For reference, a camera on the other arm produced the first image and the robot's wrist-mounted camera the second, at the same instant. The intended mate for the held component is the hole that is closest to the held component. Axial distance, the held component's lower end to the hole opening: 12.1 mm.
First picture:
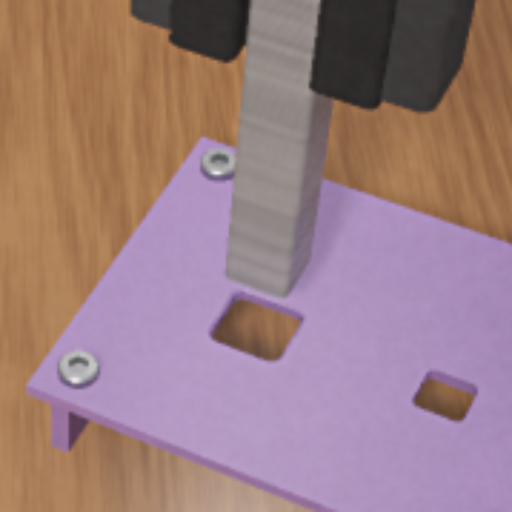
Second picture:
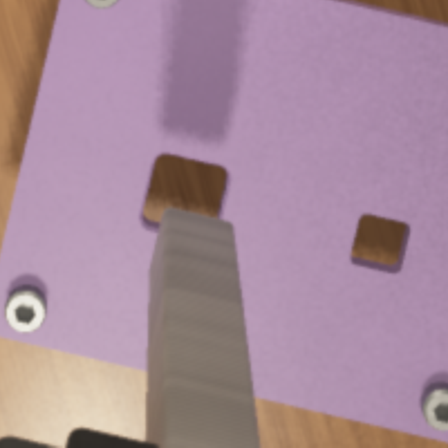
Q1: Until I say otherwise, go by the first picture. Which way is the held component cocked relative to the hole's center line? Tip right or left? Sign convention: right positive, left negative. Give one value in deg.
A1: 0.2
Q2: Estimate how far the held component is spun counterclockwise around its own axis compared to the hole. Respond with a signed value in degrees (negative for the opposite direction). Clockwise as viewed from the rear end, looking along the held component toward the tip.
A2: 0.0
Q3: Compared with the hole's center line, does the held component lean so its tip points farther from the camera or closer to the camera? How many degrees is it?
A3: 0.0°
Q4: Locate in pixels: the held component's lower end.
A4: (267, 267)
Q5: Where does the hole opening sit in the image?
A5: (257, 324)
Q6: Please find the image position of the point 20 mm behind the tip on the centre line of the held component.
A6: (280, 163)
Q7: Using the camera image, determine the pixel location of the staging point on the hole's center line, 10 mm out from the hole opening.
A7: (262, 277)
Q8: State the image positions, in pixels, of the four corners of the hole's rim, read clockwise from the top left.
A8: (238, 287), (306, 312), (276, 362), (206, 336)
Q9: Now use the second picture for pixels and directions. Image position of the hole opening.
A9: (185, 197)
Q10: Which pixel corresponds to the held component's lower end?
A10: (191, 248)
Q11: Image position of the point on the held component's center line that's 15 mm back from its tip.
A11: (195, 328)
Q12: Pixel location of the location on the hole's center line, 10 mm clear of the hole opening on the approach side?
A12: (187, 239)
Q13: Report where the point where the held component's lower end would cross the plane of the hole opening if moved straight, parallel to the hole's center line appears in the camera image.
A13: (188, 197)
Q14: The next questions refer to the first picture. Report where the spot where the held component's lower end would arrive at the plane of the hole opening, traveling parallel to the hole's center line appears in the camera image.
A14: (260, 324)
